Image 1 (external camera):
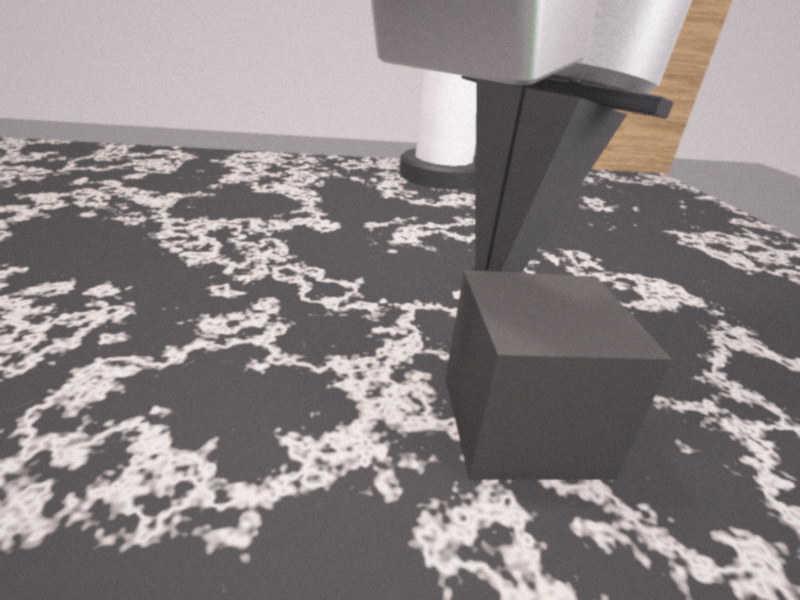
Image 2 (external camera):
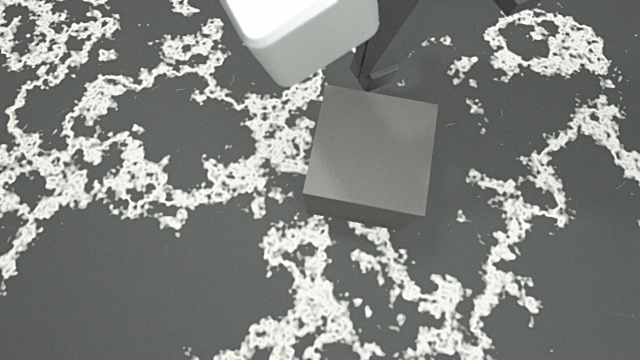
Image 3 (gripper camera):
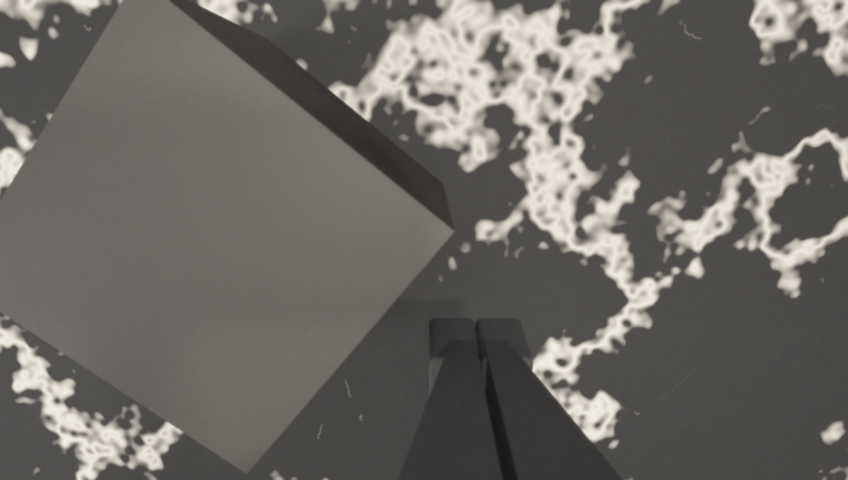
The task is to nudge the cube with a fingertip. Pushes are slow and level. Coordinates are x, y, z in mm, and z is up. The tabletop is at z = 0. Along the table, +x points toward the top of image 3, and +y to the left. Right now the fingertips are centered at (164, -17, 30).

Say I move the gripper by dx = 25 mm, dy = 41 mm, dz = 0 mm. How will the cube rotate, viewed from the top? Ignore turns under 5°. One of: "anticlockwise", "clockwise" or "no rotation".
no rotation

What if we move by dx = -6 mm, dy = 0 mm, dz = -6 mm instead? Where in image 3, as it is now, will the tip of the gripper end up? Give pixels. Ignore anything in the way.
(470, 366)

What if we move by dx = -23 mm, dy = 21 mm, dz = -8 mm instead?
(383, 422)

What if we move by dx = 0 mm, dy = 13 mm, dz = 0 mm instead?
(415, 352)

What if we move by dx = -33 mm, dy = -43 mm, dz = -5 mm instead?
(644, 468)

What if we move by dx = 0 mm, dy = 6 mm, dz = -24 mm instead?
(442, 310)
